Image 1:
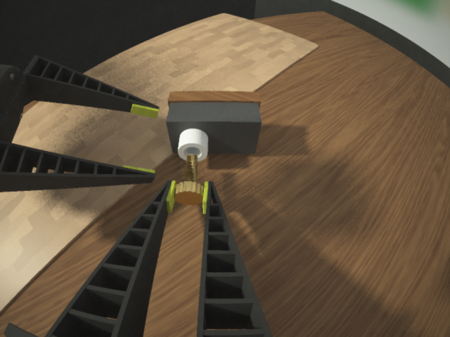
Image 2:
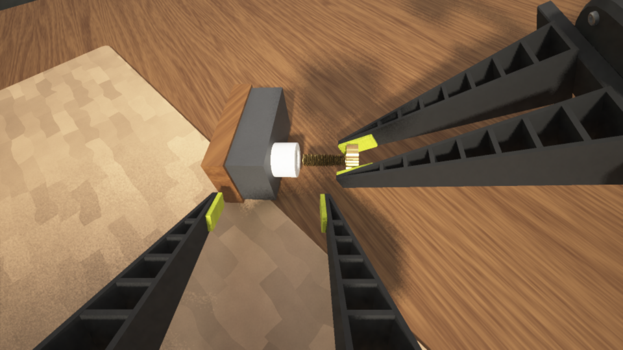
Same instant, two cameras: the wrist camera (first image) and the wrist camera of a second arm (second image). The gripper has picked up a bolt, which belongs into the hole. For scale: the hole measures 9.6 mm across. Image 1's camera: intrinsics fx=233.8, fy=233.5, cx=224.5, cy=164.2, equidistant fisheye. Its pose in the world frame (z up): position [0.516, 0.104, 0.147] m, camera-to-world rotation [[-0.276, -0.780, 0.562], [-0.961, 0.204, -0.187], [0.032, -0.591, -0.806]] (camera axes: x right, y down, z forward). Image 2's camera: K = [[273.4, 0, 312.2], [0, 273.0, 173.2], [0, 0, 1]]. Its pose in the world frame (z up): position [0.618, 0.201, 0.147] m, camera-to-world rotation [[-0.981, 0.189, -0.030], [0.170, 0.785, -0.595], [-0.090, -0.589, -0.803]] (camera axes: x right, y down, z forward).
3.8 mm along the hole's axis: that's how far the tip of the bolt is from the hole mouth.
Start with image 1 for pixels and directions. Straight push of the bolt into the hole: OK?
Yes. It's lined up and straight, so push it straight in.
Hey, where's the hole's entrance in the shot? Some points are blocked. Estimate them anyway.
[192, 152]
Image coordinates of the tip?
[192, 157]
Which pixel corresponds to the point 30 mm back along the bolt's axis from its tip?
[189, 194]
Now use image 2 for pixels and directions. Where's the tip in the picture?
[303, 160]
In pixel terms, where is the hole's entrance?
[297, 160]
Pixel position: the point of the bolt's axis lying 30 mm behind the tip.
[353, 160]
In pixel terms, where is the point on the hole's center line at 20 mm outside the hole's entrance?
[330, 160]
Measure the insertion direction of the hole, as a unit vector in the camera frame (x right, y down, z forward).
[-0.99, -0.02, 0.12]
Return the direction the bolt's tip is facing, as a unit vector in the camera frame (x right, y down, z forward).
[-0.99, -0.02, 0.13]
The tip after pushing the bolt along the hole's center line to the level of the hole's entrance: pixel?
[297, 160]
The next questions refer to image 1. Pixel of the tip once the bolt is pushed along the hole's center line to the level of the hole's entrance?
[192, 152]
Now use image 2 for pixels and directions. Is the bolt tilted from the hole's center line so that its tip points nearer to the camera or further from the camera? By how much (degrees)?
Further, 0.2°
